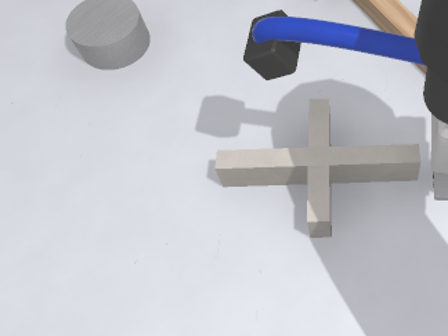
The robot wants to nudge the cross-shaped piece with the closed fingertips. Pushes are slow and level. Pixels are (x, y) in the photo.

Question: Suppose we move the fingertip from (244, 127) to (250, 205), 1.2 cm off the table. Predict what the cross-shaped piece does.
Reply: It slides, and turns counterclockwise by about 35° (seen from above).
